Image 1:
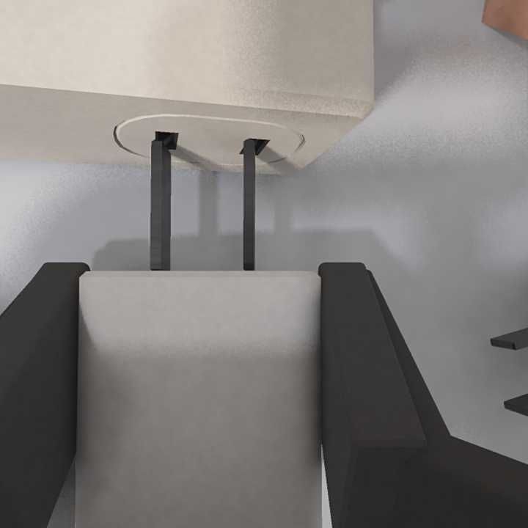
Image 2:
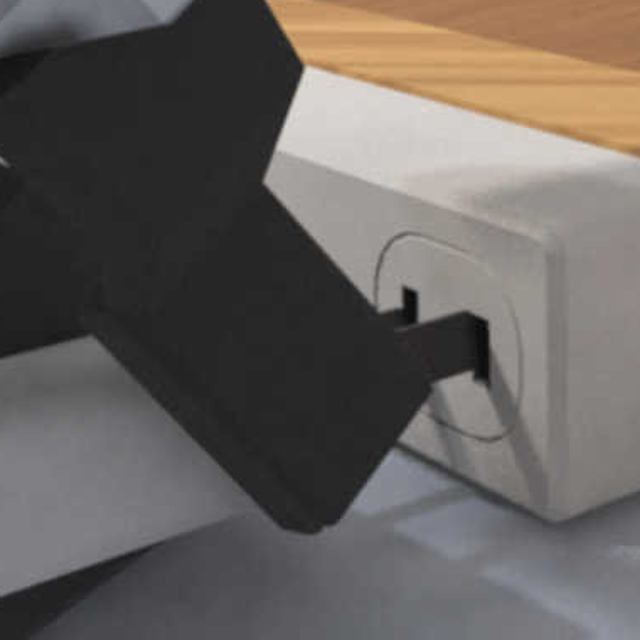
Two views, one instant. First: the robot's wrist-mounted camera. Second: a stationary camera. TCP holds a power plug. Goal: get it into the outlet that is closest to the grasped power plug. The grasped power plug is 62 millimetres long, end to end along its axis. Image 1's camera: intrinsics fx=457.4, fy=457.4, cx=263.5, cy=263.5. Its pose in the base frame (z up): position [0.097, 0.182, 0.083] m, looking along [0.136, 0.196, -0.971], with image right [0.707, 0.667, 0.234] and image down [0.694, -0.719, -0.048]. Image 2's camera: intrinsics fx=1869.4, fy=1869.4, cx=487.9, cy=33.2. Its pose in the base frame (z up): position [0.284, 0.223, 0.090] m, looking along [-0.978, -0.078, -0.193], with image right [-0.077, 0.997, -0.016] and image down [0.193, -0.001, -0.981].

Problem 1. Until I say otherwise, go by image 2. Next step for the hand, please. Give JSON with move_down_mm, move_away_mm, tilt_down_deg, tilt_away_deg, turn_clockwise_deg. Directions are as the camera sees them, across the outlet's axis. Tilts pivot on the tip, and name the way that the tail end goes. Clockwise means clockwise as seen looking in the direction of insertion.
{"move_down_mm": 0.2, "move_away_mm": -0.8, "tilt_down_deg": 0, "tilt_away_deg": 0, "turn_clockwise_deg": 14}
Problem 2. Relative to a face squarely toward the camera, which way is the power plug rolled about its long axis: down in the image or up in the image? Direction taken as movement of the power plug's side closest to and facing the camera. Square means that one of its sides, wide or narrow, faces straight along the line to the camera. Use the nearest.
down
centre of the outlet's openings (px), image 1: [211, 144]
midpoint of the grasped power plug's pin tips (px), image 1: [205, 145]
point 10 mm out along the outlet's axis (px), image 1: [210, 212]
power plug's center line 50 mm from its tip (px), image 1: [203, 498]
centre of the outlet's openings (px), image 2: [445, 336]
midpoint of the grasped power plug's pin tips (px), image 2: [439, 336]
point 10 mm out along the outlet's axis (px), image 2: [371, 357]
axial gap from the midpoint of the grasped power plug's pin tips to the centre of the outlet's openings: 0.2 mm
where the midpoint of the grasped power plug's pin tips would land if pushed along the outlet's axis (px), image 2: [440, 335]
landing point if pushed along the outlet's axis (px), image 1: [205, 144]
